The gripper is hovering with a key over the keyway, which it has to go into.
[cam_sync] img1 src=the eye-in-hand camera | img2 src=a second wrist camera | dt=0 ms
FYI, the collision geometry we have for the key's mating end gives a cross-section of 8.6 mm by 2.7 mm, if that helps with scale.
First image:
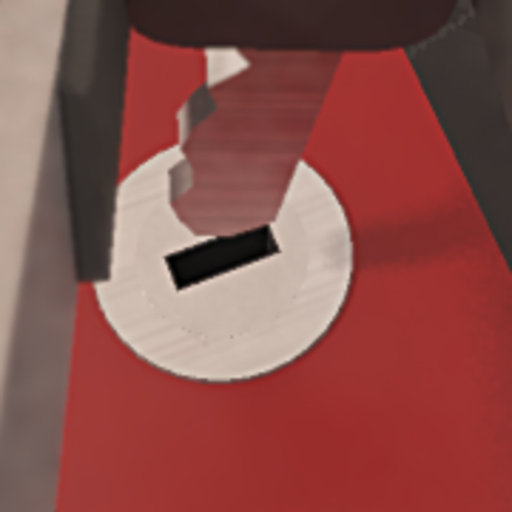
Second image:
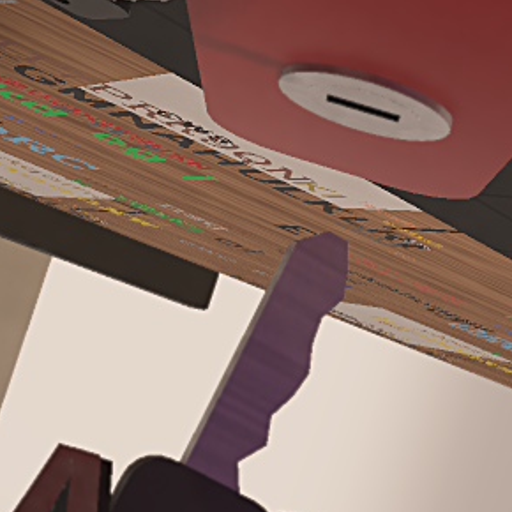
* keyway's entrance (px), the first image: (222, 254)
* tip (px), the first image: (212, 219)
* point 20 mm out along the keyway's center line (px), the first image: (212, 155)
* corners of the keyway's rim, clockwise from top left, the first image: (163, 256), (266, 218), (281, 252), (177, 292)
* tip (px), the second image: (334, 237)
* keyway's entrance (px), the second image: (363, 107)
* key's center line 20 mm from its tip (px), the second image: (259, 387)
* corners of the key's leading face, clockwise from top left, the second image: (321, 232), (329, 231), (348, 241), (339, 243)
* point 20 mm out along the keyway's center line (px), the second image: (313, 261)
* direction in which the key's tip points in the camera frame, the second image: [0.45, -0.88, 0.13]
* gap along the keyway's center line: 17.0 mm
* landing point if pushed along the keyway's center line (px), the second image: (377, 103)
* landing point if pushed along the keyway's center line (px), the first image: (221, 299)

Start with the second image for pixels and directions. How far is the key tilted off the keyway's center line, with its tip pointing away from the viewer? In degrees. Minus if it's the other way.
4

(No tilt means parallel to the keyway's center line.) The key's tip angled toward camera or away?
away

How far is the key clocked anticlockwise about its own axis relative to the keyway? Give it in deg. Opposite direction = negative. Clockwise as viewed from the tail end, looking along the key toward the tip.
-18

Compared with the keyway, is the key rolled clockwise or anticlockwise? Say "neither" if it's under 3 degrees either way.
clockwise

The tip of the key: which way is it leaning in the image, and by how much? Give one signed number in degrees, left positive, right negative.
-9°

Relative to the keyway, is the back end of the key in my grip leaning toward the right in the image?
No

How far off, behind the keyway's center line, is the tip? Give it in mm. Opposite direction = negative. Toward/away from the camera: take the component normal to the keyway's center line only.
-3.6
